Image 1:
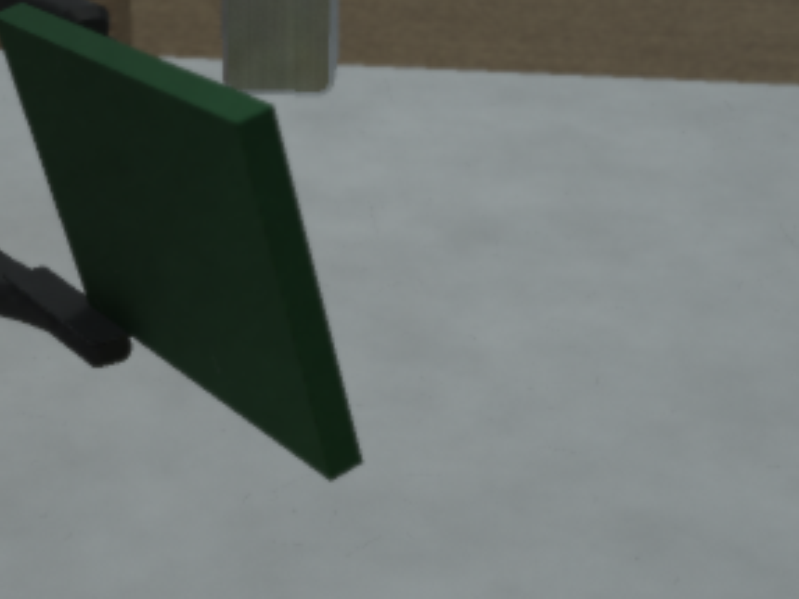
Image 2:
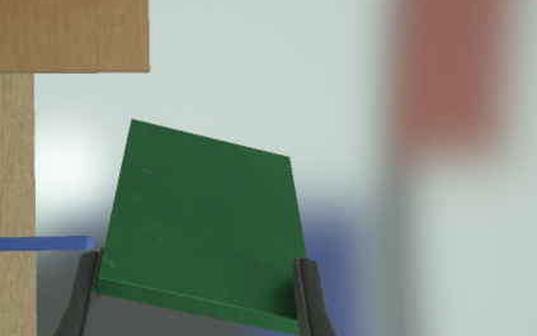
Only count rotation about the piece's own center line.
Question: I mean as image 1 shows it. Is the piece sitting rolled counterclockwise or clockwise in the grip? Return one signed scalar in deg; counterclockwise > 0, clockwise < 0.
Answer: 13.7
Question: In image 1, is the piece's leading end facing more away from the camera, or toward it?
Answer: toward
